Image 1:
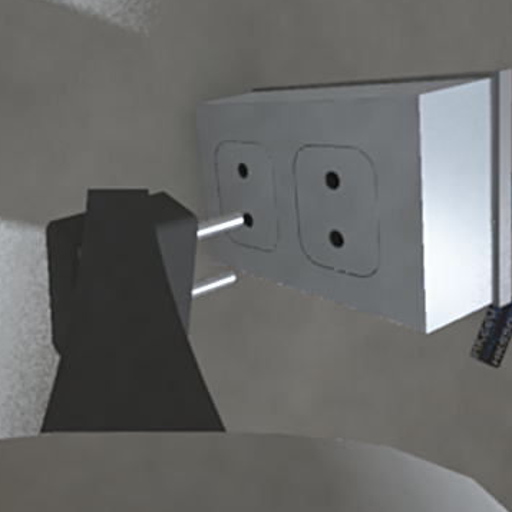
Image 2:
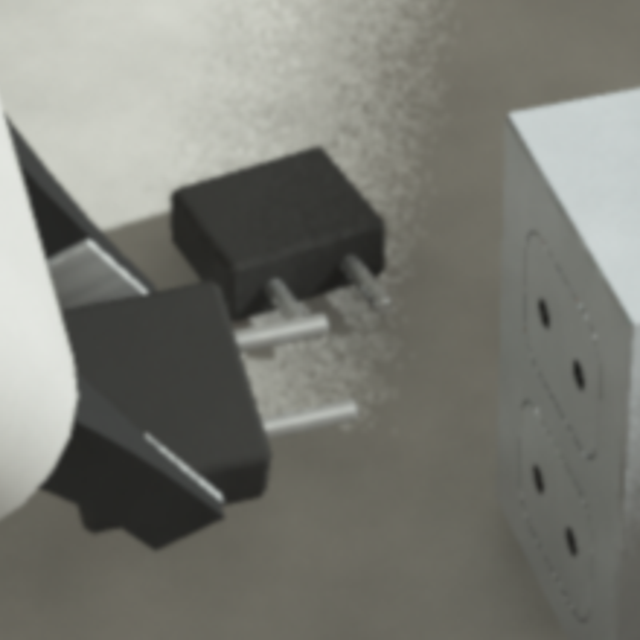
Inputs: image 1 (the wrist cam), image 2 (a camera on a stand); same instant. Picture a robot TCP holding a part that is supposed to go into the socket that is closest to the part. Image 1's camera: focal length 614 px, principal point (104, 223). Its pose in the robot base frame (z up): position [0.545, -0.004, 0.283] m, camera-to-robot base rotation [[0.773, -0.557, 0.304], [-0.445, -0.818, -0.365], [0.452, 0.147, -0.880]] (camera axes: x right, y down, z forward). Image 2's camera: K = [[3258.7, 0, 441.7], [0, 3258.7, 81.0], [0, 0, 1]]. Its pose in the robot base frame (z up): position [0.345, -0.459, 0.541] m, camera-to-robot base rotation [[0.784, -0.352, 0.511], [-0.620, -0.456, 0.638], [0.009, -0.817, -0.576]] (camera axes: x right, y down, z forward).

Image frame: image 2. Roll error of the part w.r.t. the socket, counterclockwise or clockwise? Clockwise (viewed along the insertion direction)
clockwise

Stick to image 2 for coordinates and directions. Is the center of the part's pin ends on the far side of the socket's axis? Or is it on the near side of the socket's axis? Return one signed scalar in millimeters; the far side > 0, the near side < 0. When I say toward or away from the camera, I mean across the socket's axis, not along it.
-3

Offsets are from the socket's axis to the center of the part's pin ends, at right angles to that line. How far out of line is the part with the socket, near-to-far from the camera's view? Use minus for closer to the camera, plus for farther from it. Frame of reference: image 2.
-3 mm

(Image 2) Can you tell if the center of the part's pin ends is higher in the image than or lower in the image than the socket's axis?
higher

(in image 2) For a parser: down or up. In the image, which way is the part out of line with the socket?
up

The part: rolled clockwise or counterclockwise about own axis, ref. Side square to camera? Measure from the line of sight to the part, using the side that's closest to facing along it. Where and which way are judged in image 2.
counterclockwise

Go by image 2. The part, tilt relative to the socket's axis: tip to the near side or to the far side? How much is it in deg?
0.0°
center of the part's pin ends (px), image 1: (234, 247)
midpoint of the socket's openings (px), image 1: (334, 210)
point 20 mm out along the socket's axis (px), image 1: (285, 225)
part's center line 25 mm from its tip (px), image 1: (158, 272)
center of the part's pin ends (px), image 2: (340, 366)
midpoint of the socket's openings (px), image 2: (561, 344)
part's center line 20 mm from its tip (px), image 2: (236, 388)
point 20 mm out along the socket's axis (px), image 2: (461, 364)
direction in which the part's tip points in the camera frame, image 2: [0.95, -0.18, 0.26]
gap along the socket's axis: 43 mm
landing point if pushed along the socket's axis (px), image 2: (561, 320)
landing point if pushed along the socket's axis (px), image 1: (347, 210)

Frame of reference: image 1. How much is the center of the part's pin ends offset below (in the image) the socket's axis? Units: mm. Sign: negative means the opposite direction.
+1

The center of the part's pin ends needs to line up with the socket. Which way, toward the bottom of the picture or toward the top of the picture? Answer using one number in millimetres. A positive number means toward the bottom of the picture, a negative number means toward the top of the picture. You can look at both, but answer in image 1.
-1
